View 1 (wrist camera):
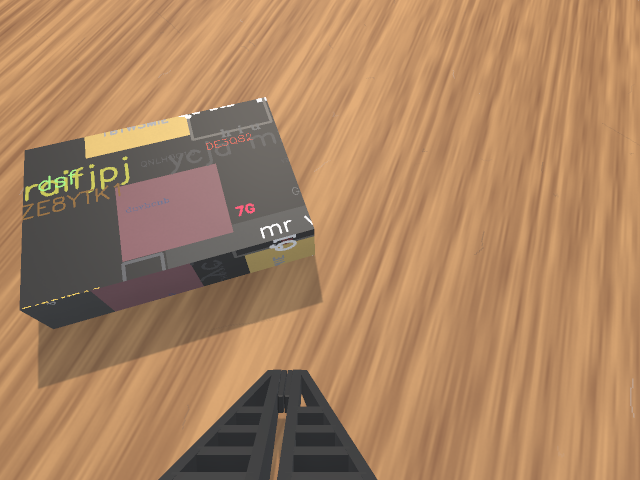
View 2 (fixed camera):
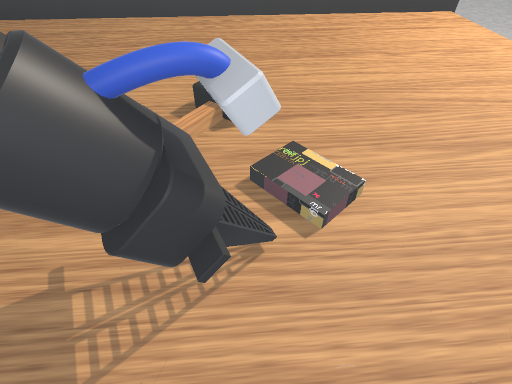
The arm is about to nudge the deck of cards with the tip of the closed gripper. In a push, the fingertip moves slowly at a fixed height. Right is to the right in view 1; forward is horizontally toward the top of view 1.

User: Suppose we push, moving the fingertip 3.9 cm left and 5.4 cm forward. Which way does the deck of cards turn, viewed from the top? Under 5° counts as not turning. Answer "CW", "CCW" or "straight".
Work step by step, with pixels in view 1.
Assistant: The push goes from (287, 377) to (190, 229).
In view 1, it goes mostly up.
The center of mass is at (169, 202).
The push's line passes through the center of mass.
Pushing up, through the center of mass, slides it with almost no turn.
Answer: straight

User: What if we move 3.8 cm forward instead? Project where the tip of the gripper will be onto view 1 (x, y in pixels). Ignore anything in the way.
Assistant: (291, 267)

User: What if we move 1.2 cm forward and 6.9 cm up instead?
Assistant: (265, 234)

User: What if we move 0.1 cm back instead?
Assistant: (287, 380)

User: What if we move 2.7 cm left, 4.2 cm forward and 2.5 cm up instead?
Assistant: (201, 223)

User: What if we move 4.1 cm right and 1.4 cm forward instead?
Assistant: (414, 332)
